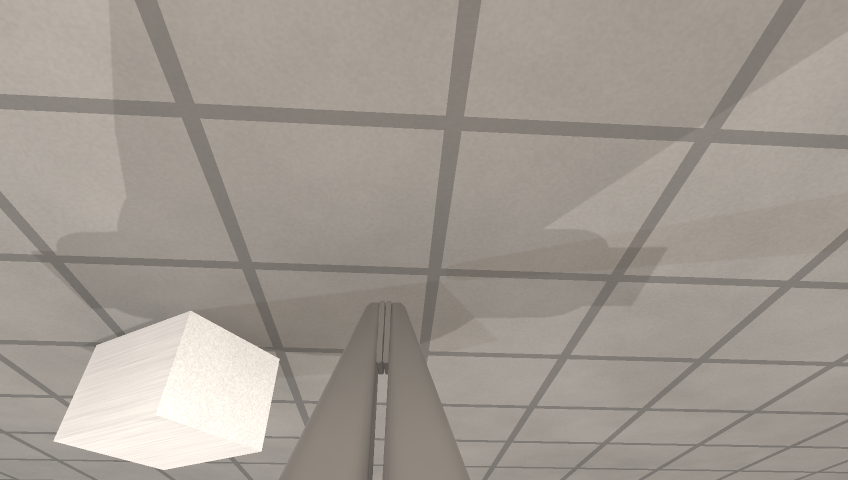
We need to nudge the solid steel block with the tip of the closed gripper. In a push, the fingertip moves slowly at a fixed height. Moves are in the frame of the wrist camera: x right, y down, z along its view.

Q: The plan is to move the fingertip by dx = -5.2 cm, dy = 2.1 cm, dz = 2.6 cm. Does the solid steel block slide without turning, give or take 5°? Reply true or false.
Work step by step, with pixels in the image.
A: The push goes from (386, 308) to (213, 366).
In the image, it goes mostly left.
The center of mass is at (176, 396). Projected to the push's height, it's at (182, 375).
The push's line passes through the center of mass.
Pushing left, through the center of mass, slides it with almost no turn.
Answer: true

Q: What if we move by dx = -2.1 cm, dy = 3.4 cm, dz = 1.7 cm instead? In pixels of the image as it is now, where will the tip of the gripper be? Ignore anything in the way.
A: (312, 423)

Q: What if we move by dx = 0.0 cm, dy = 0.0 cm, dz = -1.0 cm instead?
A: (383, 314)
